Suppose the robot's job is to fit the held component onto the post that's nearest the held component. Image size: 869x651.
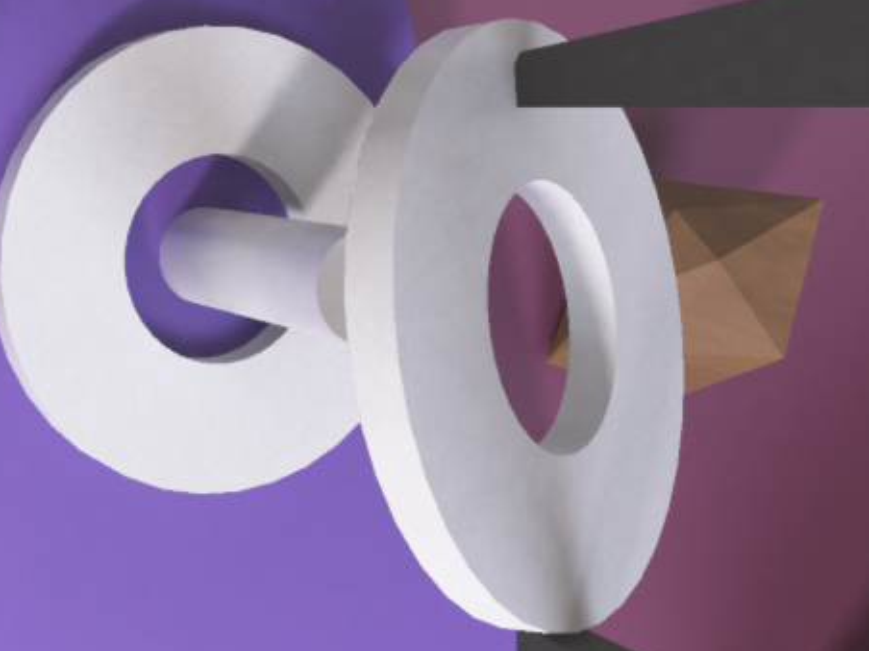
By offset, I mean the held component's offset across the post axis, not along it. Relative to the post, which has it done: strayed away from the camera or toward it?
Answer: away
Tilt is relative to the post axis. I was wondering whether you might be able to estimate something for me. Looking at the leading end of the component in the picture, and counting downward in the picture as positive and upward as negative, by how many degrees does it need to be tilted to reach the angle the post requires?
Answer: -12.1°
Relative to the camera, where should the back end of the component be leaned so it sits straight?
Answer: Toward the camera
